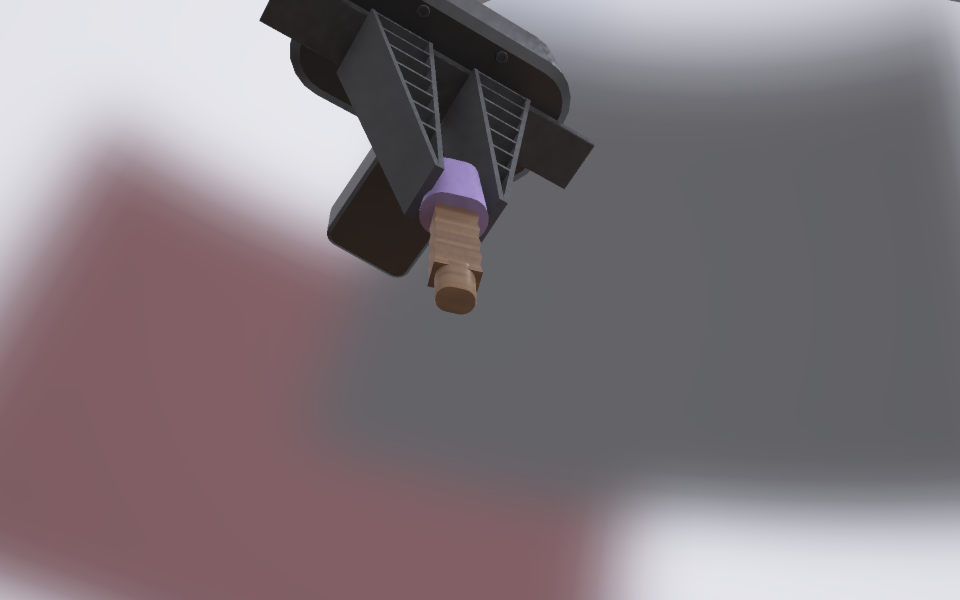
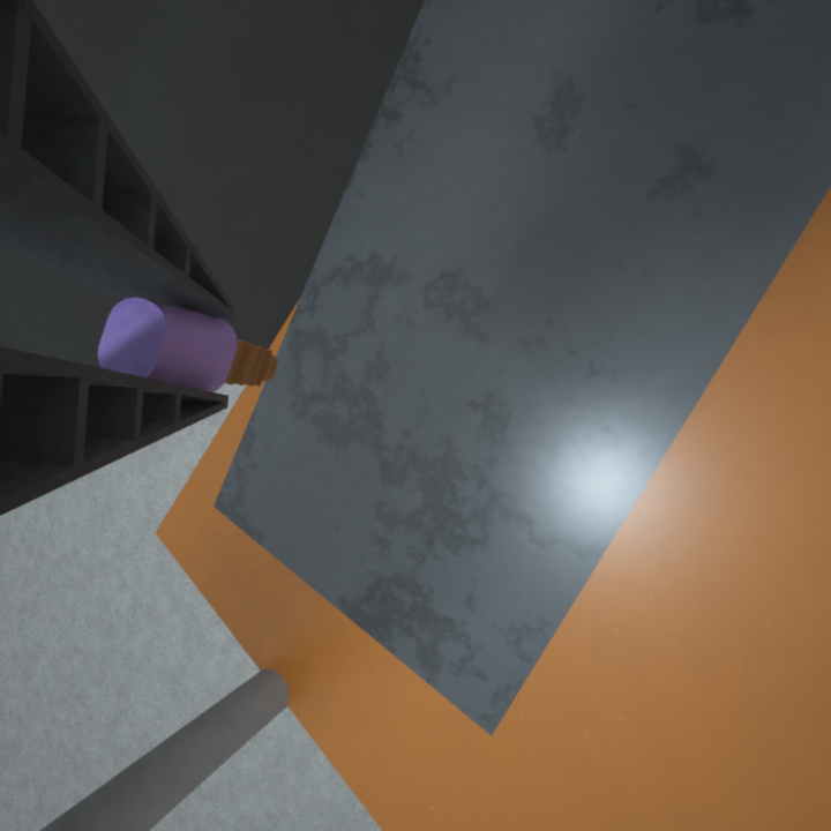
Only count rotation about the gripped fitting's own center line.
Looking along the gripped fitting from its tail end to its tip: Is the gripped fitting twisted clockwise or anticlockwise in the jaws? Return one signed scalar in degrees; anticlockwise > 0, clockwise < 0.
-17
